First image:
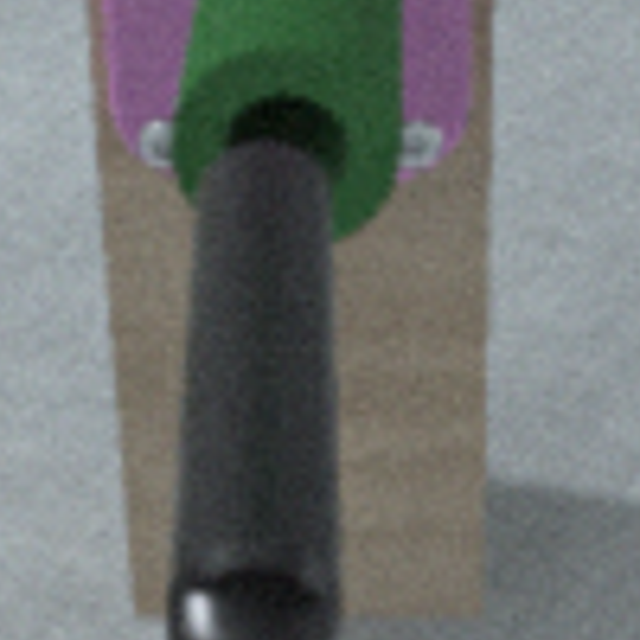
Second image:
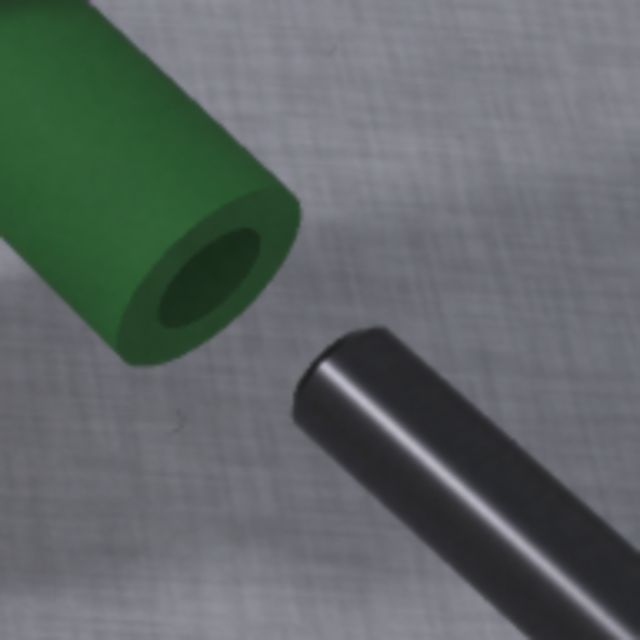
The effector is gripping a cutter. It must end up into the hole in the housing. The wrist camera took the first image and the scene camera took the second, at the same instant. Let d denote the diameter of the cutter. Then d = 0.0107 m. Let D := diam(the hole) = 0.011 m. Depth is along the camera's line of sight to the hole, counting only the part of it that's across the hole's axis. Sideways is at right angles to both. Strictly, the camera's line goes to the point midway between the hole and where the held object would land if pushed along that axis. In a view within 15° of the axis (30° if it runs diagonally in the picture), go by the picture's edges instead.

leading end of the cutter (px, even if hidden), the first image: (264, 196)
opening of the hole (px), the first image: (285, 152)
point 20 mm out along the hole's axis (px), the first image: (273, 273)
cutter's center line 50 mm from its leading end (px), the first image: (255, 593)
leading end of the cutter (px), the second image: (332, 368)
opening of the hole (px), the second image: (209, 278)
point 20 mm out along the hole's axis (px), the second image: (376, 441)
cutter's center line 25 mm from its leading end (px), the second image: (565, 579)
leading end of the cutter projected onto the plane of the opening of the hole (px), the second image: (211, 252)
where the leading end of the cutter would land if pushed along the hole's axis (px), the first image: (273, 112)
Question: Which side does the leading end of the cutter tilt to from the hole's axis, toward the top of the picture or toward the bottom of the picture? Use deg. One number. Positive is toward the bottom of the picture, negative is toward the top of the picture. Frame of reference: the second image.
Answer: +2
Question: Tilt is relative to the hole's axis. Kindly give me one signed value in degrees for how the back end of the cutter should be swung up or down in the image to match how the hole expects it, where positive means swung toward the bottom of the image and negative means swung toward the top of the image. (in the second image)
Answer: +2°
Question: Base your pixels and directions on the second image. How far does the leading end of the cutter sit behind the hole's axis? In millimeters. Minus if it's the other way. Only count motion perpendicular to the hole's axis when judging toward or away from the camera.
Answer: -3
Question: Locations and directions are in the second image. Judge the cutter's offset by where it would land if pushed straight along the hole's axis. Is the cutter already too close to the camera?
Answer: Yes
